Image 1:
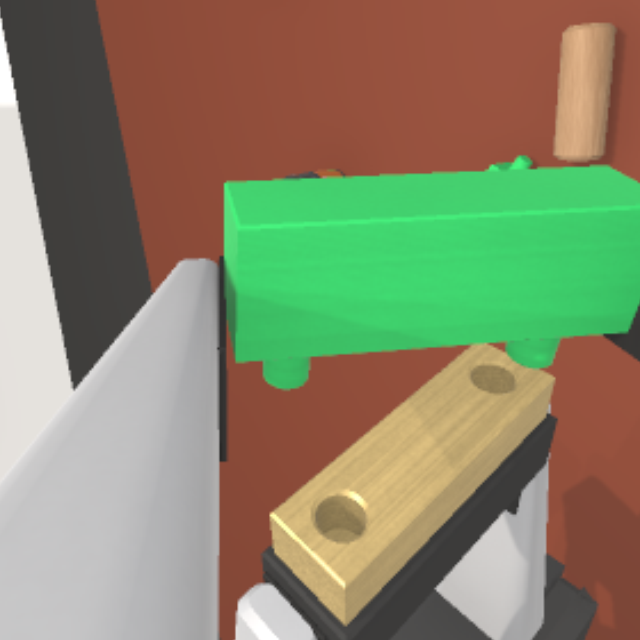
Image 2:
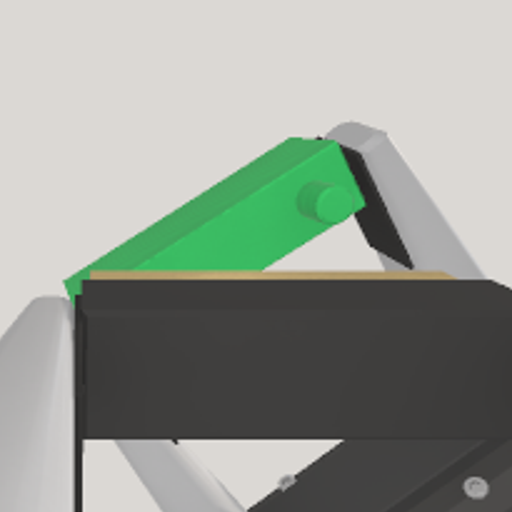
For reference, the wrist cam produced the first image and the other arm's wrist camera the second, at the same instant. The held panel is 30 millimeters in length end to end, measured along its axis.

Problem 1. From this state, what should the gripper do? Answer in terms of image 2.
Swing the held panel's rear end 6.7° to the right and 2.3° toward the top of the picture, pivoting on its leading end. Turn it 31.6° anticlockwise, as seen from its rear end. Move the held panel 0.11 cm to the right and 0.45 cm toward the bottom of the picture. Then push it straight in.
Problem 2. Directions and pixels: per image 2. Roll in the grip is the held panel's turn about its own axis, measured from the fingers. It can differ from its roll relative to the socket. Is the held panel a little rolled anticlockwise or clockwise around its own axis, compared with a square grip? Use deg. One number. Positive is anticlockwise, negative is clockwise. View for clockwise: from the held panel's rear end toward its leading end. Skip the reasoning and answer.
6.4
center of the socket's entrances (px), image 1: [424, 438]
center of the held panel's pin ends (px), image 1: [409, 366]
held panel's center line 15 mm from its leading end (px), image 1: [425, 285]
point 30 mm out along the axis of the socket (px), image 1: [438, 287]
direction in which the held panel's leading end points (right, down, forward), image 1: [-0.01, 0.87, 0.49]
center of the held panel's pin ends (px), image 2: [238, 267]
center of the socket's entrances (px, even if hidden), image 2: [260, 314]
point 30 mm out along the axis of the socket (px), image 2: [221, 264]
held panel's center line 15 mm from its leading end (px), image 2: [211, 250]
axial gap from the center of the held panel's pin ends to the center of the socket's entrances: 1.20 cm
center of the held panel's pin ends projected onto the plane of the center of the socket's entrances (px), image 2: [256, 287]
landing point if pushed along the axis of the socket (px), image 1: [406, 419]
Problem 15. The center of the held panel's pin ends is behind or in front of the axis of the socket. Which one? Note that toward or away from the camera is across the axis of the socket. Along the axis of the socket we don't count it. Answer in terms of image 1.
behind
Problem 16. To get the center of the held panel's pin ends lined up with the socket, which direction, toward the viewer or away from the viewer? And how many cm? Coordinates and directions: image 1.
toward, 0.34 cm
